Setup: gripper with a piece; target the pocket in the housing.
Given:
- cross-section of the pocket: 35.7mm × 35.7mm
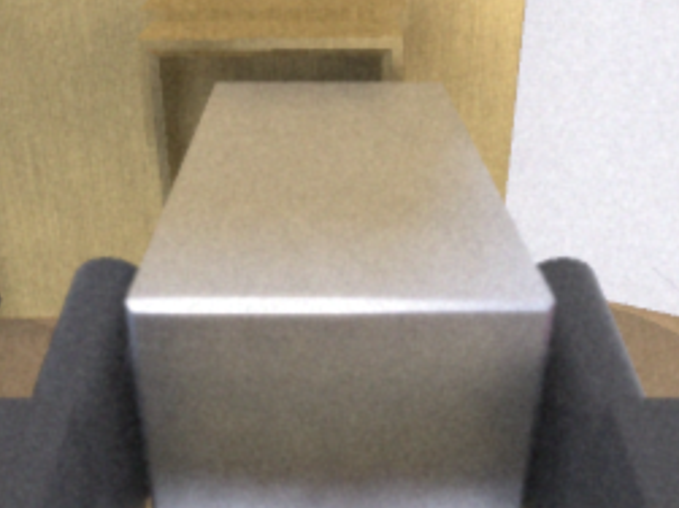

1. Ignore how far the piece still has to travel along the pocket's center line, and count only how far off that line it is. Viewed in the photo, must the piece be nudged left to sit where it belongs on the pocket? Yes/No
Yes
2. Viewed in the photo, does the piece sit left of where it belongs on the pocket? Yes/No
No
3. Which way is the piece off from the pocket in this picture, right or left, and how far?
Right, 9.1 mm
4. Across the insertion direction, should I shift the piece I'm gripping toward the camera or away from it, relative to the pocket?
I should shift it toward the camera.
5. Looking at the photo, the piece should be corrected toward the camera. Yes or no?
Yes
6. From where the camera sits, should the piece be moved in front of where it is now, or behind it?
in front
